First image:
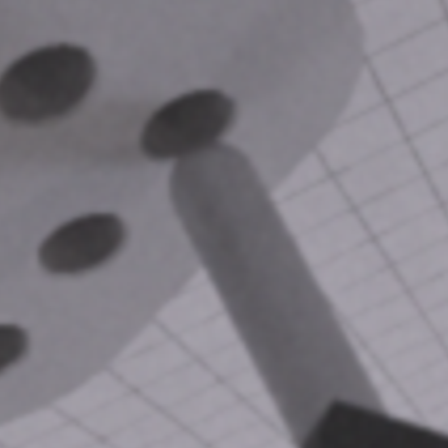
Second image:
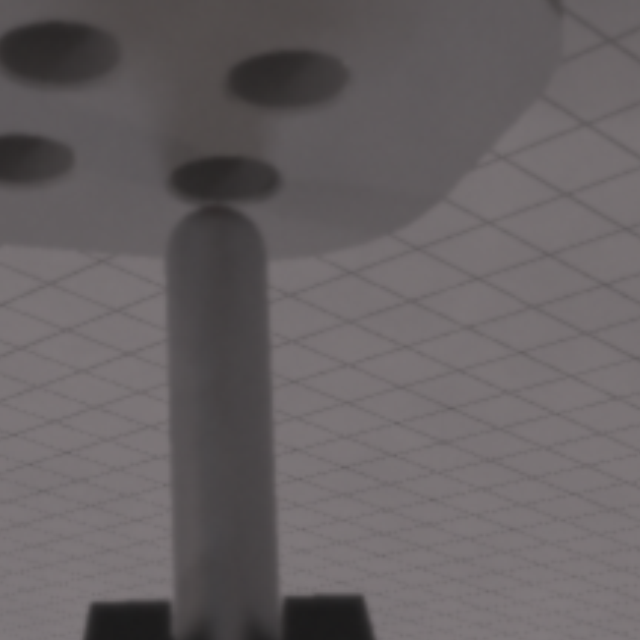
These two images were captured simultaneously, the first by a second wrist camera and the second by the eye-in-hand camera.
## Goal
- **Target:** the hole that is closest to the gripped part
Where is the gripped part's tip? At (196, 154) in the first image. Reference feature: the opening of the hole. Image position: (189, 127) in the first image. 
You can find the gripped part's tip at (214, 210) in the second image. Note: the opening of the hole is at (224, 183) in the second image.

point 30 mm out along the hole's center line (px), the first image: (338, 407)
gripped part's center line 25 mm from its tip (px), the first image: (319, 386)
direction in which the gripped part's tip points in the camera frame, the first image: [-0.44, -0.82, 0.37]
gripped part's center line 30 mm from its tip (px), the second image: (226, 589)
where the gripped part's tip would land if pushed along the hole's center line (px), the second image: (213, 183)
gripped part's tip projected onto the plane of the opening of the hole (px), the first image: (186, 134)
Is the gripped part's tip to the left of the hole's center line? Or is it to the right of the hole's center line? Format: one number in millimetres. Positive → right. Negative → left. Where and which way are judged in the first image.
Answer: -0.5
